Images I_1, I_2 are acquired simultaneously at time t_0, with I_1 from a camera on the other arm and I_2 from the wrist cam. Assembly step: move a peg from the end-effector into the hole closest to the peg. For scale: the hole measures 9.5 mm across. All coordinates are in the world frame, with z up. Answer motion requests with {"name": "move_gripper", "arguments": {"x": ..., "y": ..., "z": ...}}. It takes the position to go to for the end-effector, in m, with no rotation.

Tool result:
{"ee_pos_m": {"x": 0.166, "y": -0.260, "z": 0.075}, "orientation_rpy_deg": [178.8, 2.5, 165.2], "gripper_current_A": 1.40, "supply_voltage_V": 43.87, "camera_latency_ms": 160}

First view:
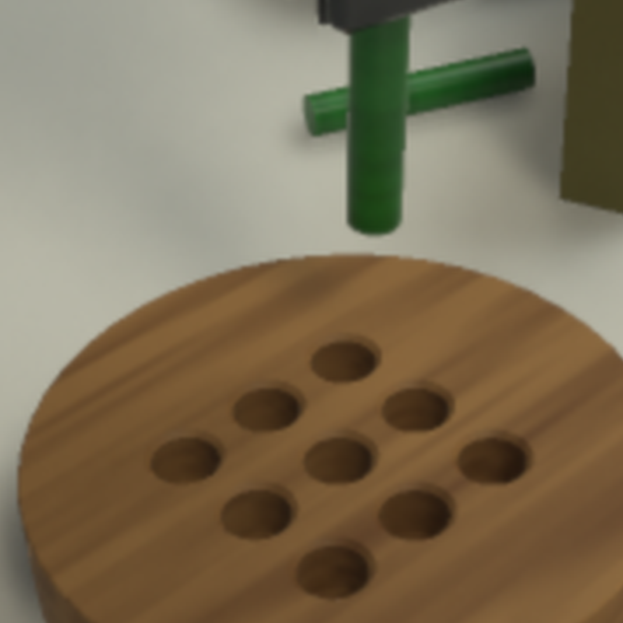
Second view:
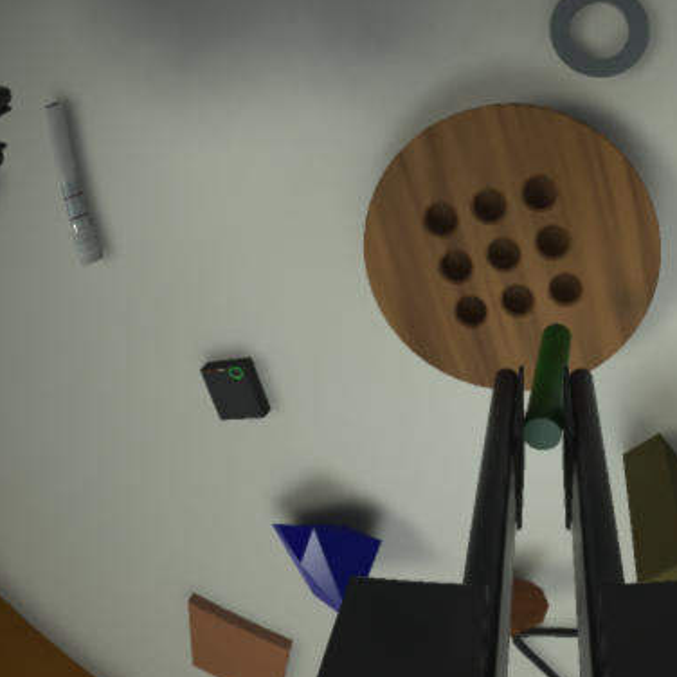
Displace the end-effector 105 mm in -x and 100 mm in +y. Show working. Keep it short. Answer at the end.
Now at {"x": 0.166, "y": -0.260, "z": 0.075}
Move by {"x": -0.105, "y": 0.100, "z": 0.000}
x: 0.166 - 0.105 = 0.061
y: -0.260 + 0.100 = -0.160
z: 0.075 + 0.000 = 0.075
=> {"name": "move_gripper", "arguments": {"x": 0.061, "y": -0.160, "z": 0.075}}
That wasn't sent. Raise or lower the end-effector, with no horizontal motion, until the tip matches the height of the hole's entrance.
{"name": "move_gripper", "arguments": {"x": 0.166, "y": -0.260, "z": 0.051}}
